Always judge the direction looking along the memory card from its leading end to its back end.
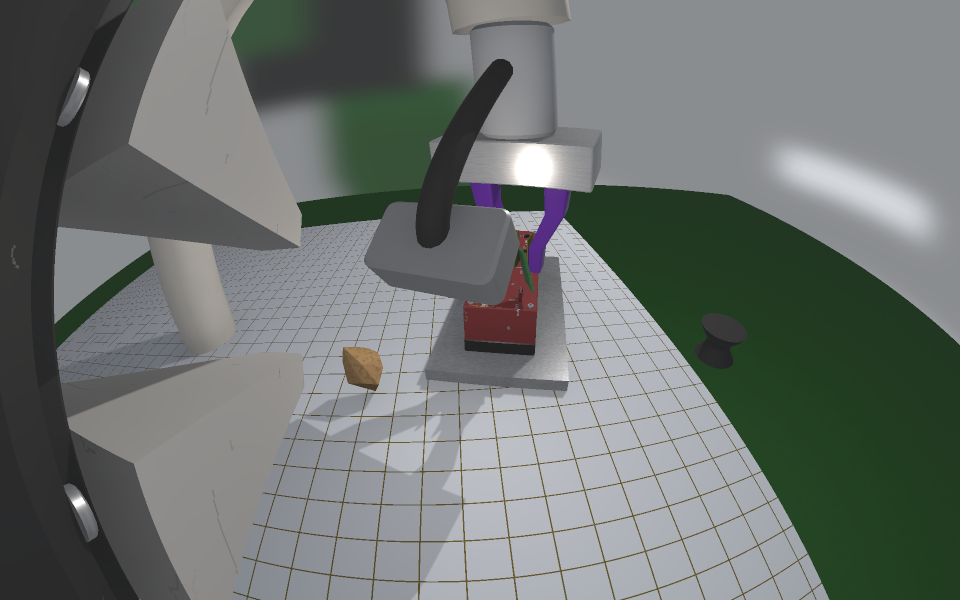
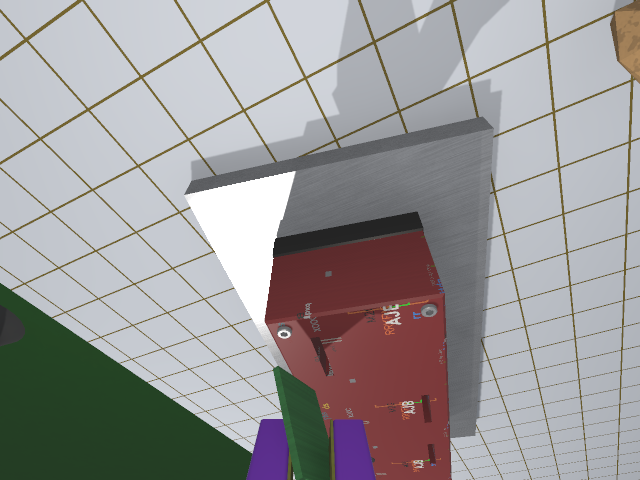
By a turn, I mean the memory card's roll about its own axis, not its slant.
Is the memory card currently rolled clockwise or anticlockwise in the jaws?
Clockwise
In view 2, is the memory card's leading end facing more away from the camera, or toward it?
Away
